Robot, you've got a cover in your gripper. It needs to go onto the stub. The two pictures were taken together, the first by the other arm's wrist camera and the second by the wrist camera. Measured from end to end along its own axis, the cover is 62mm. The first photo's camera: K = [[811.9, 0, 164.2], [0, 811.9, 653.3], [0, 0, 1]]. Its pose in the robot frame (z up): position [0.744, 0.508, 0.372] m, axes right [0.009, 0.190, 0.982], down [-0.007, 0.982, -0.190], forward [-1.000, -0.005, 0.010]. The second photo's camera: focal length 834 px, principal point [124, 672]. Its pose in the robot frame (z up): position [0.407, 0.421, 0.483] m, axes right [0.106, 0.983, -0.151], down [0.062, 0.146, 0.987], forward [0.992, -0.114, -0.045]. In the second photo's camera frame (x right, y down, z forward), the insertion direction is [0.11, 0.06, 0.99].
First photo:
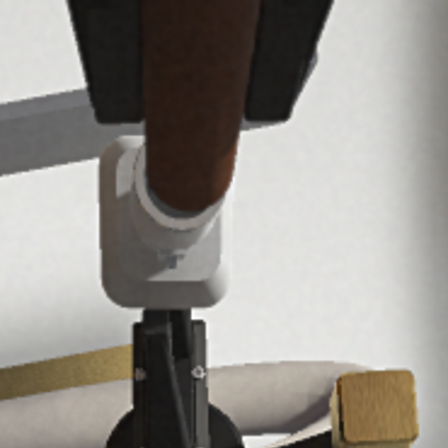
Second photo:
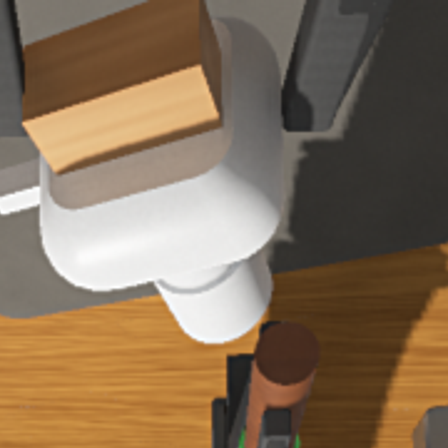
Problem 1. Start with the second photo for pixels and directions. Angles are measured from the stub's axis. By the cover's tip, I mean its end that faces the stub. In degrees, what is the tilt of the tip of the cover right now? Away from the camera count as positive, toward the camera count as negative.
-2°
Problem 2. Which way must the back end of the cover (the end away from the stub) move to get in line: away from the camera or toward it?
Toward it
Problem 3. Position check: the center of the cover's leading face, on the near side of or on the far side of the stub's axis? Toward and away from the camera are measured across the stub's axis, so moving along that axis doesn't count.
near side
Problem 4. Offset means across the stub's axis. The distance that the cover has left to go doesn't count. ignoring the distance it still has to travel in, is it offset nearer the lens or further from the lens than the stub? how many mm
nearer the lens, 2 mm
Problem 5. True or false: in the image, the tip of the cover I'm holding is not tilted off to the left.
True
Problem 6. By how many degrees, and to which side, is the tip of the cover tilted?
16° to the right
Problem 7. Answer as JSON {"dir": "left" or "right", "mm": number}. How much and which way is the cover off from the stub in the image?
{"dir": "left", "mm": 15}
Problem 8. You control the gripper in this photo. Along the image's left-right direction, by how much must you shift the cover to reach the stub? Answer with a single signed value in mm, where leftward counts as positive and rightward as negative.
-15 mm
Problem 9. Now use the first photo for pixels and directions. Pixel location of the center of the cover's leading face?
[181, 177]
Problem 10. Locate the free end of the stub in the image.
[189, 167]
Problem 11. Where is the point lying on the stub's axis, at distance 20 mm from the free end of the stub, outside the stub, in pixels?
[185, 228]
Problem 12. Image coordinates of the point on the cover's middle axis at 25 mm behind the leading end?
[171, 209]
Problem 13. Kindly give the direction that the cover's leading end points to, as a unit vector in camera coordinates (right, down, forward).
[0.08, 0.26, -0.96]
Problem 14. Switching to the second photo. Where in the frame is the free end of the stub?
[286, 353]
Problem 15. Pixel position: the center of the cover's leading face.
[223, 295]
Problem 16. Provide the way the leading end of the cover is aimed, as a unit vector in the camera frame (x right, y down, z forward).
[0.37, 0.12, 0.92]
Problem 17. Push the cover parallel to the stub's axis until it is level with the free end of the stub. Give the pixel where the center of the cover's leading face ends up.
[221, 356]
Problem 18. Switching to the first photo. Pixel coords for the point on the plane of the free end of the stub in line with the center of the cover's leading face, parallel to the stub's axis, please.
[186, 79]
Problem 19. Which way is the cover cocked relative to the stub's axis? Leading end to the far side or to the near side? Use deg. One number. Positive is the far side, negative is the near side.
-15
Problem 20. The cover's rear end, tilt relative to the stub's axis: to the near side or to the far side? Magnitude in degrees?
15° to the far side
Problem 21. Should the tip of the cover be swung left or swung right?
It should be swung left.
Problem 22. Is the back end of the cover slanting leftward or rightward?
It slants leftward.
